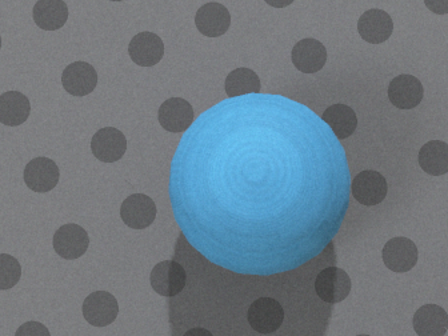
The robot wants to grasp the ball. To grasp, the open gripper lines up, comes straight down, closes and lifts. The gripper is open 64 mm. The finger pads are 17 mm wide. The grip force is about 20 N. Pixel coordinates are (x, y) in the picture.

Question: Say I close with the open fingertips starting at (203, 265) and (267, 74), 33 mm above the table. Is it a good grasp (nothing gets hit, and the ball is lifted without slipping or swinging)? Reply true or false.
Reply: true
